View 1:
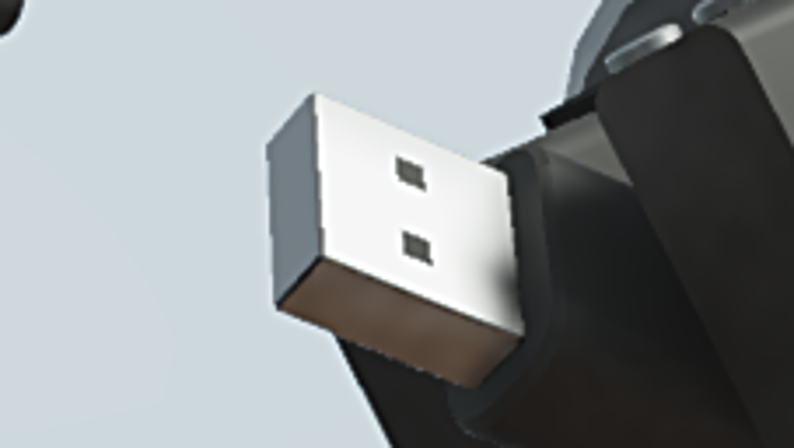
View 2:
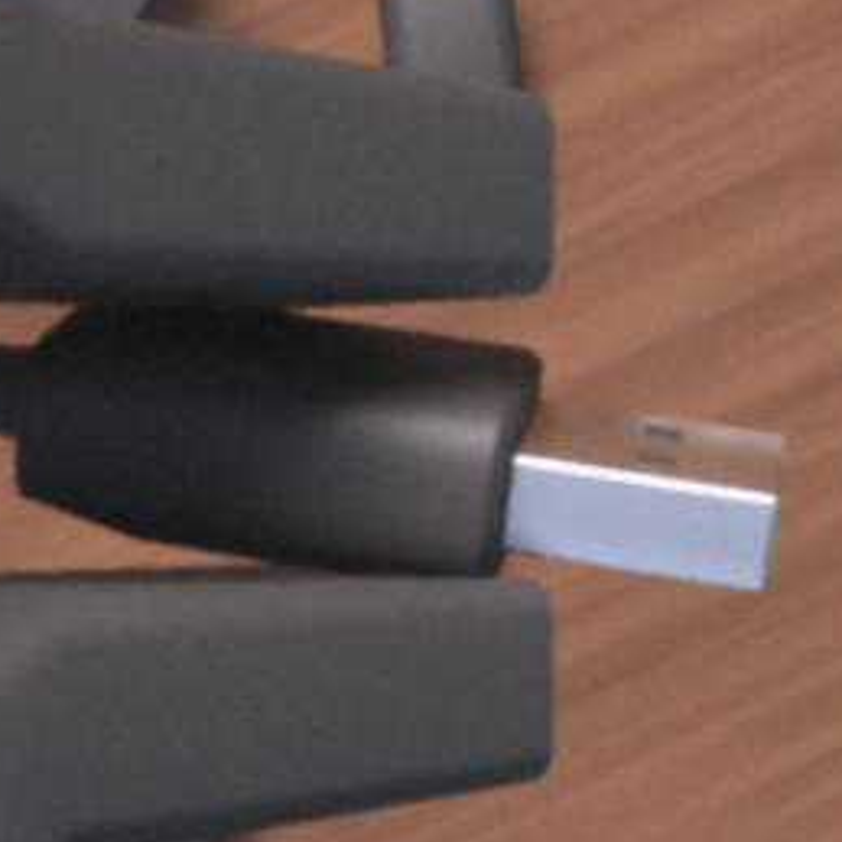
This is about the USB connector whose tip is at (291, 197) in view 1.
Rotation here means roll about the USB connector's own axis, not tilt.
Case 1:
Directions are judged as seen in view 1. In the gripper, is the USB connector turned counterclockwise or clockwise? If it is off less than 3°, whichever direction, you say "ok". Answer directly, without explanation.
counterclockwise

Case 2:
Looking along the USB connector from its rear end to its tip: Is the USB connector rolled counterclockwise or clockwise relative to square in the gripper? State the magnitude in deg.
clockwise, 14°

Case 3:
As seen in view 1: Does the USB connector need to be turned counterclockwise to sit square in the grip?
no

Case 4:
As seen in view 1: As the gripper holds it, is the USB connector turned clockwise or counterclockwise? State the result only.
counterclockwise
